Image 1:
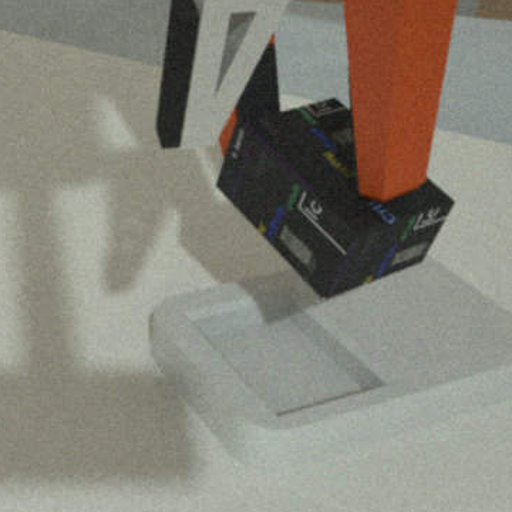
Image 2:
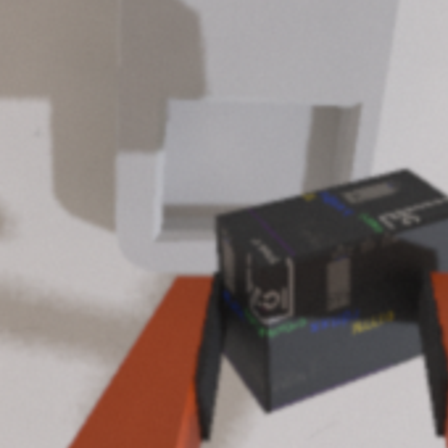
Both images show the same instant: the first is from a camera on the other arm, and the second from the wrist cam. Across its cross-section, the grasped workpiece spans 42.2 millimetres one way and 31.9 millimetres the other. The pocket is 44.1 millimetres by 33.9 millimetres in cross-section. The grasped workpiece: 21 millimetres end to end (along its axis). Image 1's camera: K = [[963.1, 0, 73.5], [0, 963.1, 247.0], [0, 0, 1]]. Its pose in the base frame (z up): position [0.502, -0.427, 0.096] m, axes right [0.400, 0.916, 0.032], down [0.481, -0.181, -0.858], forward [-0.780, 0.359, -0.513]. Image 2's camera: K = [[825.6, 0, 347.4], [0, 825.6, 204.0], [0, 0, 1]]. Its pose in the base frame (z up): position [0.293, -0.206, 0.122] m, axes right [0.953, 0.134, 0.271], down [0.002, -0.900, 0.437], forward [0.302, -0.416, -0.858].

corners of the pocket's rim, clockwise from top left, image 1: [191, 314], [291, 291], [388, 378], [279, 410]
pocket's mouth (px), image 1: [285, 345]
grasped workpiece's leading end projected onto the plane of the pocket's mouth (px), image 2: [275, 177]
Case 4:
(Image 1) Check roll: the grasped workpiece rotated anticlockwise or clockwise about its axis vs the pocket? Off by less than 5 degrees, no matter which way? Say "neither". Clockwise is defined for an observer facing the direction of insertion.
anticlockwise
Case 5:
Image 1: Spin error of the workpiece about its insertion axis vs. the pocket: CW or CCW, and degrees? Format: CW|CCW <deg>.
CCW 8
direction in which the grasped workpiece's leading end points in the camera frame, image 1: [-0.14, 0.71, 0.69]
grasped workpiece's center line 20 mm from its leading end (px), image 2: [365, 308]
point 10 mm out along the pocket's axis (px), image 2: [265, 189]
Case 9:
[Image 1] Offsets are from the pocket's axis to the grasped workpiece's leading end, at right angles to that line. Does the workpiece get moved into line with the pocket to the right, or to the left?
left
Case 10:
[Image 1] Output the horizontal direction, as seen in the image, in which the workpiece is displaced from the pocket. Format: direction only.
right
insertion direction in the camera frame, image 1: [-0.03, 0.86, 0.51]
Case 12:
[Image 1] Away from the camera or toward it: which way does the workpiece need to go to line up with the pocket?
away
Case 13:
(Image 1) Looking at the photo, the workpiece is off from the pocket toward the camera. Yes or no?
Yes
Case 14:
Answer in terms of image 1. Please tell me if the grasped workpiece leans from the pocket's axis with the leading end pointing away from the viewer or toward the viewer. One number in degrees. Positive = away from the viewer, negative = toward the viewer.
11
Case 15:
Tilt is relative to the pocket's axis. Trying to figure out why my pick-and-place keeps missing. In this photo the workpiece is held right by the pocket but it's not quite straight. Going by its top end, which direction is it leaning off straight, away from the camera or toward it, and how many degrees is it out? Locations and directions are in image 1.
Toward the camera, 11°
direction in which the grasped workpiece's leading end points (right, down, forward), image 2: [-0.50, -0.42, 0.76]
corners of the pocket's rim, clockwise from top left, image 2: [167, 102], [353, 109], [335, 233], [161, 234]
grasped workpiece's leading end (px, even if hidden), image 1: [315, 225]
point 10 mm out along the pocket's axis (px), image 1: [291, 315]
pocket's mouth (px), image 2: [257, 172]
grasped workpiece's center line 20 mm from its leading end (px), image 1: [342, 163]
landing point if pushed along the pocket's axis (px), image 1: [291, 356]
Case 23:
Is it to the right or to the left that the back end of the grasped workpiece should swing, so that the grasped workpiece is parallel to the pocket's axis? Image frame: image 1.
left
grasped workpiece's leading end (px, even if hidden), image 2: [314, 258]
